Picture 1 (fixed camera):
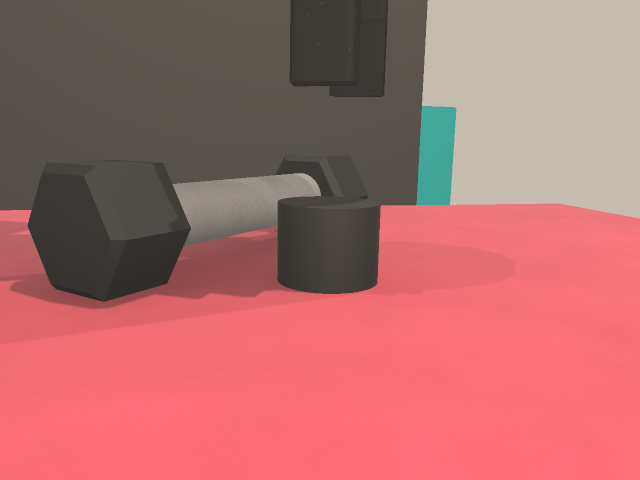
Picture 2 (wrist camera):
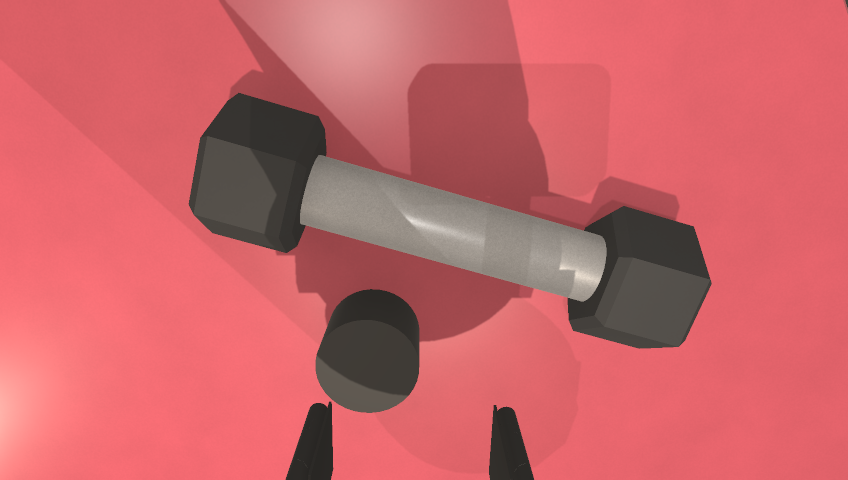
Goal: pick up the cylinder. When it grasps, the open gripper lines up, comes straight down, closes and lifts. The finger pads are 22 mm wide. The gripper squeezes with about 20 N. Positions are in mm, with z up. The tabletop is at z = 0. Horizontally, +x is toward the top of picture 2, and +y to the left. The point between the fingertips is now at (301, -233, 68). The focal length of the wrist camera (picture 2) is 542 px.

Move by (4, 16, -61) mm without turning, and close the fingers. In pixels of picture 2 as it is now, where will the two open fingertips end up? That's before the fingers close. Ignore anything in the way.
(316, 328) and (432, 331)

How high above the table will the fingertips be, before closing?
7 mm

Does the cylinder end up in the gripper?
Yes.

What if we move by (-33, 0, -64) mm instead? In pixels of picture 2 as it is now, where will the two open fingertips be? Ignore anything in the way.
(360, 407) and (469, 409)

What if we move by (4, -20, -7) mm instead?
(403, 410) and (555, 413)

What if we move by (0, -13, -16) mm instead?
(383, 403) and (527, 406)

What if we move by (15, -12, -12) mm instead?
(378, 365) and (529, 368)

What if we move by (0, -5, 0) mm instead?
(350, 435) and (508, 438)

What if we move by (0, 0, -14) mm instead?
(339, 407) and (485, 410)

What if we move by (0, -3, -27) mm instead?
(354, 384) and (489, 387)
